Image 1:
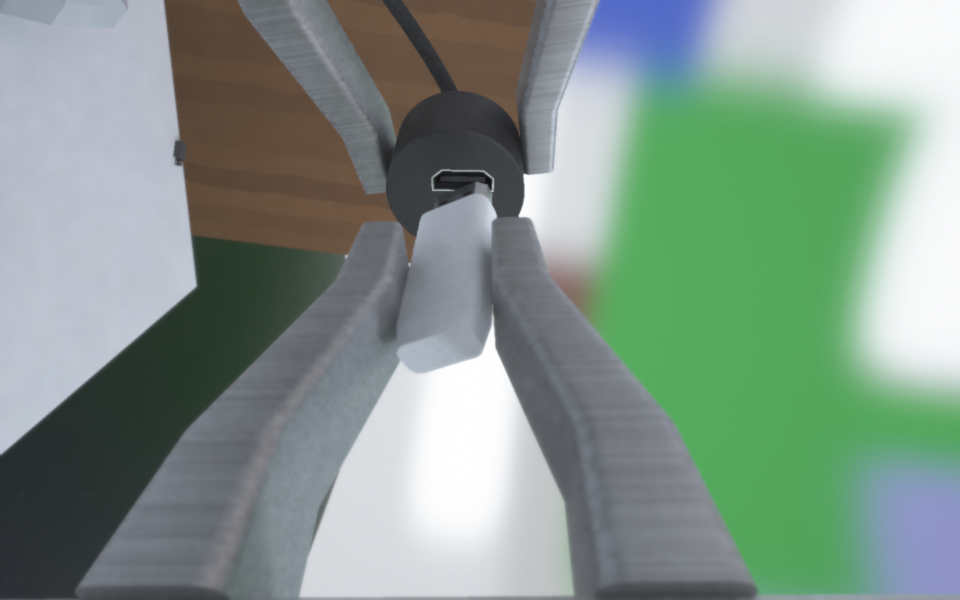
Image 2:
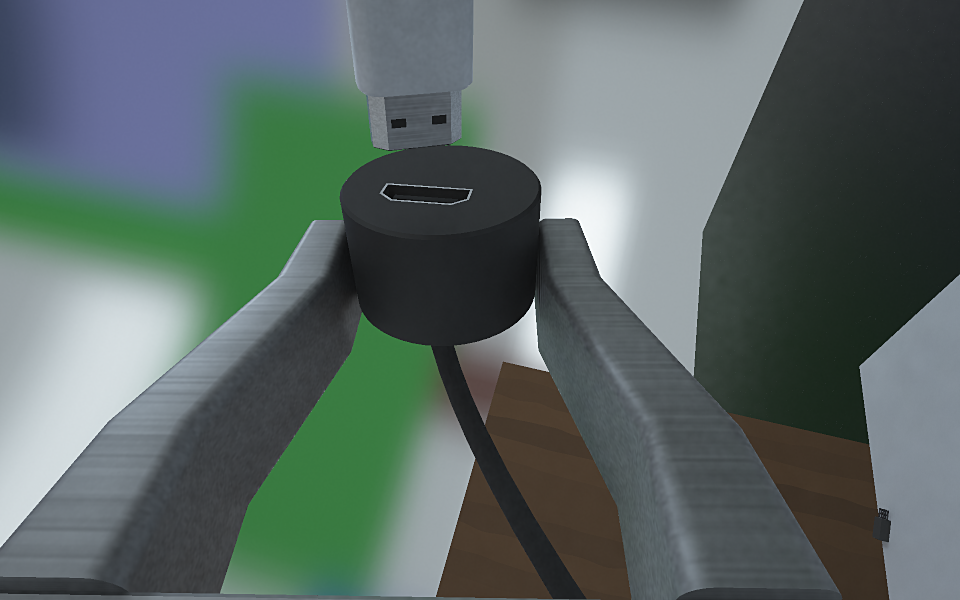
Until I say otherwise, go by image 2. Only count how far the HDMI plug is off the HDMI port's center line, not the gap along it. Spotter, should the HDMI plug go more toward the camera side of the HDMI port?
No
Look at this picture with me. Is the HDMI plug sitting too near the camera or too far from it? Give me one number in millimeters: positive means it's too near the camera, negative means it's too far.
+2 mm
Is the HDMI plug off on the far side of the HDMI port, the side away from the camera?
No
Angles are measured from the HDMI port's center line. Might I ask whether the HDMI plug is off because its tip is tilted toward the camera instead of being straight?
No
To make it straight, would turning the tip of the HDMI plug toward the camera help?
Yes
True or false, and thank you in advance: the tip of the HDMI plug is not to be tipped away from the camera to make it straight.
True
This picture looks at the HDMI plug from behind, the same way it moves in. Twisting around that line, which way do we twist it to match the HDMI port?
Clockwise.
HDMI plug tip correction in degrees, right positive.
2
